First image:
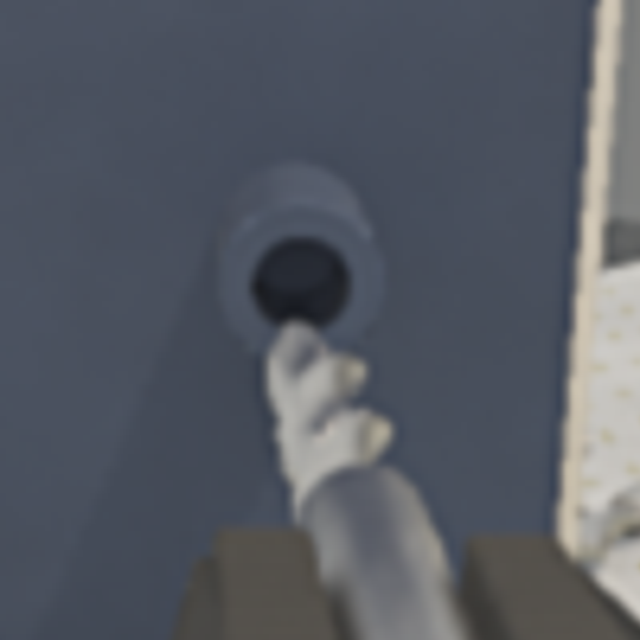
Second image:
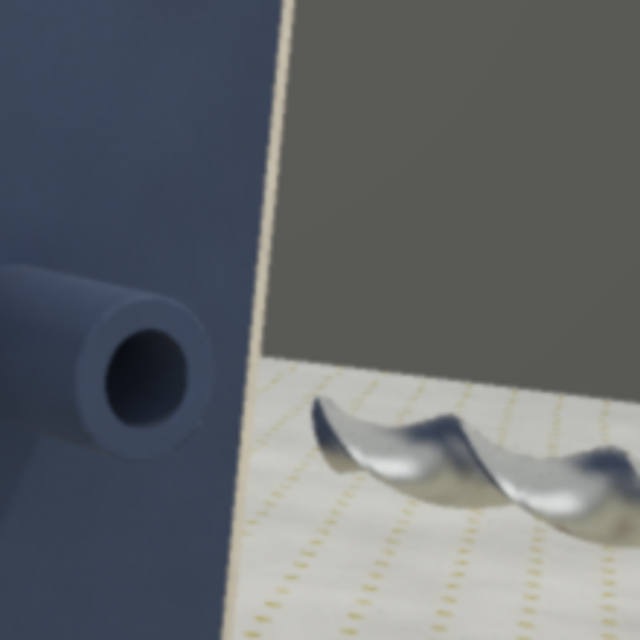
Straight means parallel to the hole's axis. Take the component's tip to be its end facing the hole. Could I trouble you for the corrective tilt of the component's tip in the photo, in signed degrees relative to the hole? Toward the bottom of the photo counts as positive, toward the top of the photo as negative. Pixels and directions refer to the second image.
-2°
